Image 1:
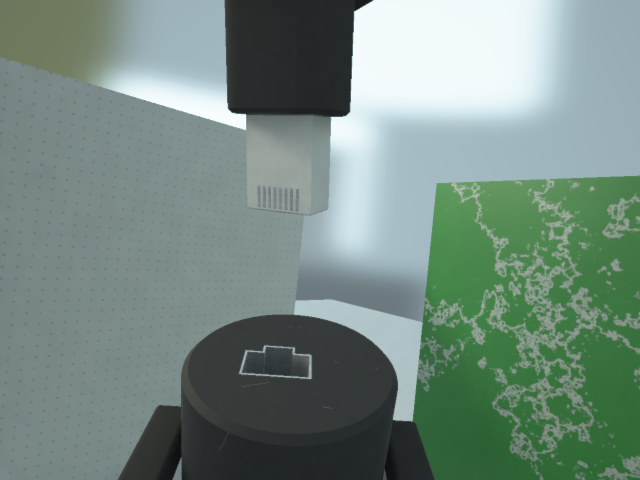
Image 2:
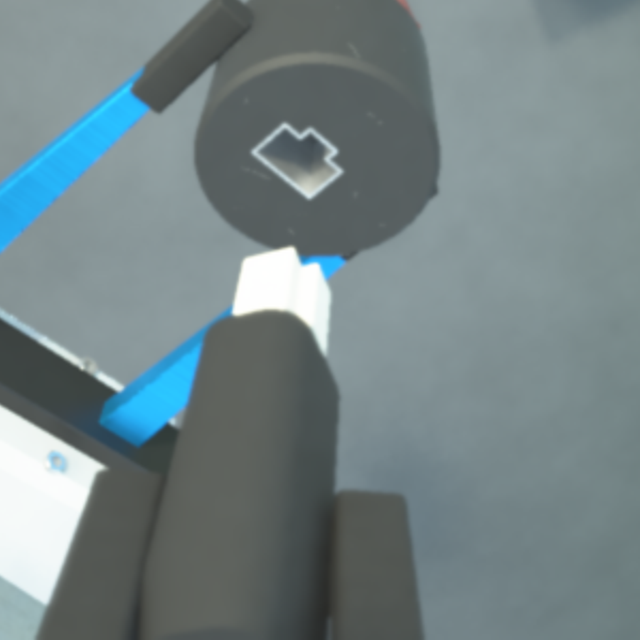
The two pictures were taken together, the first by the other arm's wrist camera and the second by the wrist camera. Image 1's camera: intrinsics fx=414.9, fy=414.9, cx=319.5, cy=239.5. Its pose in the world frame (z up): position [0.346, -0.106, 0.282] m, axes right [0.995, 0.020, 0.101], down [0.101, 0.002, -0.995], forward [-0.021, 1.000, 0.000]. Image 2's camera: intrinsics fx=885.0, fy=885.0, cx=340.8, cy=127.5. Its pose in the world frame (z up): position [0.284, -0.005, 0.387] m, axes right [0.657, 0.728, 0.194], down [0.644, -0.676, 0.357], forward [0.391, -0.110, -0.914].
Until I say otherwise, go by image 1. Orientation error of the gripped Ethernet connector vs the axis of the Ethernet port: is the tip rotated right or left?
right

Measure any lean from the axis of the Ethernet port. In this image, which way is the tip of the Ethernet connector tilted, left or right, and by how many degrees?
Right, 4 degrees

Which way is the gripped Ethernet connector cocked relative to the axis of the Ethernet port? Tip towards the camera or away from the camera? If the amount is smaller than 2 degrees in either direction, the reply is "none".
towards

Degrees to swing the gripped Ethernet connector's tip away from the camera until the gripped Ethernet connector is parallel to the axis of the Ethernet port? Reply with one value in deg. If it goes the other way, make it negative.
3

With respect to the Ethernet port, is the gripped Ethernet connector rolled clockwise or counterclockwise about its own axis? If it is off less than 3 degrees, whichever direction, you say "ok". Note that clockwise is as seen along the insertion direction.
clockwise

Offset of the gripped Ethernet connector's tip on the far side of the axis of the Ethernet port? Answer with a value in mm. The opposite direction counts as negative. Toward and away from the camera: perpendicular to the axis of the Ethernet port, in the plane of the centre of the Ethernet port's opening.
0

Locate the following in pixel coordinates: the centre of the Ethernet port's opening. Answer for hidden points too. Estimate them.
[277, 364]

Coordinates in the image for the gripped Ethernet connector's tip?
[288, 209]

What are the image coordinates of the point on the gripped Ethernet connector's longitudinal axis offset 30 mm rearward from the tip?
[289, 8]

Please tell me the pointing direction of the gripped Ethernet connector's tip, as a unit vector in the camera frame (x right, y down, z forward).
[-0.03, 0.97, 0.25]

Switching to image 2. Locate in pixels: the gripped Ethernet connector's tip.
[284, 287]

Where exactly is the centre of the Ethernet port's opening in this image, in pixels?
[297, 161]

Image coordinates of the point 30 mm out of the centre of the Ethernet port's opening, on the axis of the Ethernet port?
[283, 290]

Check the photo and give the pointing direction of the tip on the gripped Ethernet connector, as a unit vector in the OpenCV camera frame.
[0.04, -0.47, 0.88]

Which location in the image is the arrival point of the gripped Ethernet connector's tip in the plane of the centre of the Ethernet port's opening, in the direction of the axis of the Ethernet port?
[298, 161]

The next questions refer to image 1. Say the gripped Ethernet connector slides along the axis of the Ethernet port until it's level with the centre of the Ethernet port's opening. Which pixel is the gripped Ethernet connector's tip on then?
[277, 363]

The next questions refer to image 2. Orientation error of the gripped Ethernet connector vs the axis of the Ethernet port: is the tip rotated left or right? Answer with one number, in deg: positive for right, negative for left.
1

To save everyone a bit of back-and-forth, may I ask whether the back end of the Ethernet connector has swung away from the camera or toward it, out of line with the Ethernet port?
Toward
